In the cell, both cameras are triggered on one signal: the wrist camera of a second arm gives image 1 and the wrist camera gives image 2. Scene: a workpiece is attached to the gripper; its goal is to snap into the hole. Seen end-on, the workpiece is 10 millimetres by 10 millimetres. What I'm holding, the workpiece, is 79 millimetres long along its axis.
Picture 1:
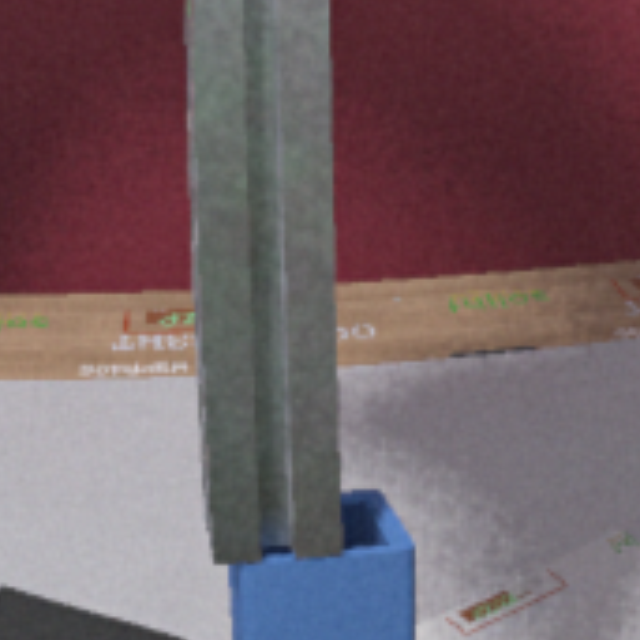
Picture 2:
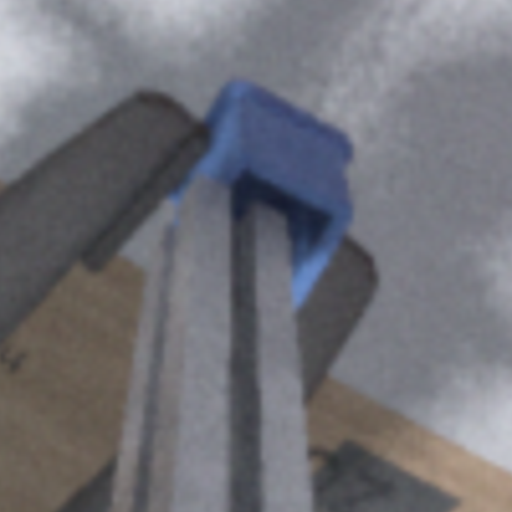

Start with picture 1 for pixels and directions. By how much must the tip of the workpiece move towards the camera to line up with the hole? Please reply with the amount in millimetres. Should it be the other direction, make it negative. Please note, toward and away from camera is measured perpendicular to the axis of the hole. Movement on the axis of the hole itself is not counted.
-2.5

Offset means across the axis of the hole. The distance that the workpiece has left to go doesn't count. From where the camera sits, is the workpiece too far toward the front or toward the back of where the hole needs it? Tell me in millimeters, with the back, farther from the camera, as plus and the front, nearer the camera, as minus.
-2.5 mm

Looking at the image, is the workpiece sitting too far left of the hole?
Yes

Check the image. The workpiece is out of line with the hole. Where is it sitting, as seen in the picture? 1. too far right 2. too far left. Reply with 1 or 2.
2

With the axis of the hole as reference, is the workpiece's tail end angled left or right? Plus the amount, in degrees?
0°

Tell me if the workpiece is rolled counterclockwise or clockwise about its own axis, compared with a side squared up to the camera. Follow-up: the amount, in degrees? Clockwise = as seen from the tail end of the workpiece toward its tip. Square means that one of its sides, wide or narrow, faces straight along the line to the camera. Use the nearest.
6° counterclockwise
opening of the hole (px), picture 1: (315, 524)
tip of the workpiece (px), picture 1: (270, 535)
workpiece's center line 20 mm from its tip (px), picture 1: (261, 298)
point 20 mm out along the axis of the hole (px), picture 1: (308, 293)
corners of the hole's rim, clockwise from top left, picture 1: (245, 505), (364, 496), (391, 542), (259, 554)
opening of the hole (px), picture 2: (262, 236)
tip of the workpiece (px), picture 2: (217, 235)
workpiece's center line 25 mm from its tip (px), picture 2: (214, 334)
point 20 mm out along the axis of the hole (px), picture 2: (266, 313)
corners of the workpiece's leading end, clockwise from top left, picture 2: (198, 171), (286, 217), (236, 296), (150, 251)
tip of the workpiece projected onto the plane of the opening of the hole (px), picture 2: (217, 234)
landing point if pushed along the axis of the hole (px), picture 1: (270, 537)
